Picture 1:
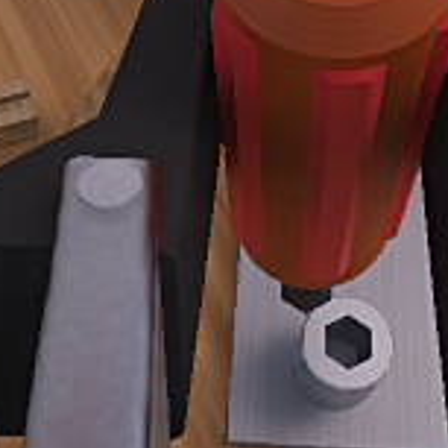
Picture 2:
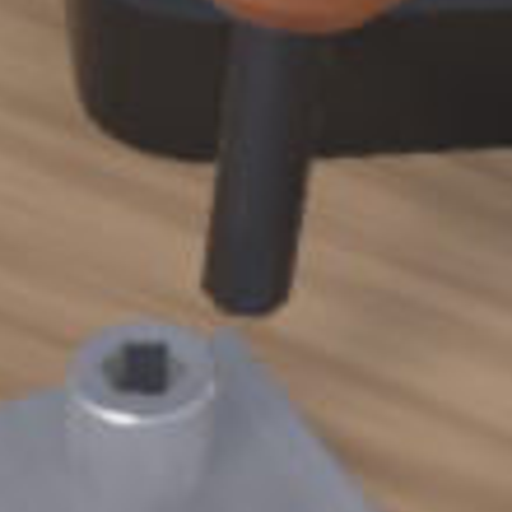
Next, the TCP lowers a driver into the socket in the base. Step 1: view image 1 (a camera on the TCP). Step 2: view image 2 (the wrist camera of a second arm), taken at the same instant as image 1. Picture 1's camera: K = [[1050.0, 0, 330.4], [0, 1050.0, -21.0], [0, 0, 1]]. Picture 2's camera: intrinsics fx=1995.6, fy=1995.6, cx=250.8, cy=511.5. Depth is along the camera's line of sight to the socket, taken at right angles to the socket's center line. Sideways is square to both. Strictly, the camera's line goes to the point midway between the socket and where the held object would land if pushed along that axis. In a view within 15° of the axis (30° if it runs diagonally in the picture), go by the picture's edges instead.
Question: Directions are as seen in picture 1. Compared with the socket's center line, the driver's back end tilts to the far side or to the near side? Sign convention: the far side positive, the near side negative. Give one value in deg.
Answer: -9
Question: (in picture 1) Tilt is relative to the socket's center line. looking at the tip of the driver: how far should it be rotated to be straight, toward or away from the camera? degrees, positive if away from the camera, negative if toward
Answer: -9°
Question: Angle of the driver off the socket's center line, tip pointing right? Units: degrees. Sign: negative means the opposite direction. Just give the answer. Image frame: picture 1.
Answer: 6
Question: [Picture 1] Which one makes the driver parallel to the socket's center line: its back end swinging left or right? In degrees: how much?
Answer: 6° right
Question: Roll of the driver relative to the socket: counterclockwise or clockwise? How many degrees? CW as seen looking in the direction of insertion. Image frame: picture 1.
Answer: 0°
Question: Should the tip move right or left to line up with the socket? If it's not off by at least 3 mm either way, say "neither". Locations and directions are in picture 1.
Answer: right
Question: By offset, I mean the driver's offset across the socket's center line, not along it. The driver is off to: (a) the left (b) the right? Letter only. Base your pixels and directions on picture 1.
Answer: a
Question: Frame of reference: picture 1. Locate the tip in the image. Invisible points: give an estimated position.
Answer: (306, 286)
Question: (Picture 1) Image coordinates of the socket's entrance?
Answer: (348, 341)
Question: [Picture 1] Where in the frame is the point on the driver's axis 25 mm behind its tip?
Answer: (311, 235)
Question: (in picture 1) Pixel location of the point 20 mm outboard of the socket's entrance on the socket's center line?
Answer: (377, 299)
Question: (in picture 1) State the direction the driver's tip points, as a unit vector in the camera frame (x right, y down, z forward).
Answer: [-0.05, 0.54, 0.84]
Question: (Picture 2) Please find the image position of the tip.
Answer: (244, 299)
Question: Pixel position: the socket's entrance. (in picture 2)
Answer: (142, 367)
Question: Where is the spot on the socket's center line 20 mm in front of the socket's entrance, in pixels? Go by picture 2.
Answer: (140, 215)
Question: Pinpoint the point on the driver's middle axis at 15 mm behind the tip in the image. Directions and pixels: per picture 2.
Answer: (263, 167)
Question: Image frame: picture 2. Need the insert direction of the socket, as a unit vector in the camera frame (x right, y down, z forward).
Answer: [-0.03, 0.69, 0.72]
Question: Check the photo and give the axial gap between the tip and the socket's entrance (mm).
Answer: 9.7
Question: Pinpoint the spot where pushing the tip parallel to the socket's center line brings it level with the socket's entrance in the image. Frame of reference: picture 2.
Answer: (241, 370)
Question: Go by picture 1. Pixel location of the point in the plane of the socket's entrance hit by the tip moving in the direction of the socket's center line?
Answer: (295, 307)
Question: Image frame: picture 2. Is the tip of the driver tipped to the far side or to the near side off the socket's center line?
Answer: near side
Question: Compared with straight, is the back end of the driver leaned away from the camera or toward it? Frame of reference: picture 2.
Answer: Away from the camera
